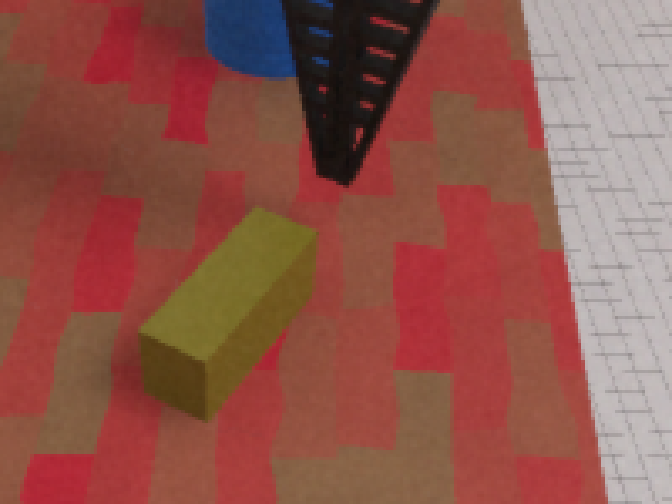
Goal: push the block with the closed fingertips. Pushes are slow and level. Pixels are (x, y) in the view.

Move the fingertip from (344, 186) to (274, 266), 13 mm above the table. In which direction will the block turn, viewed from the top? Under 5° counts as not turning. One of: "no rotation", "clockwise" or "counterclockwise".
no rotation
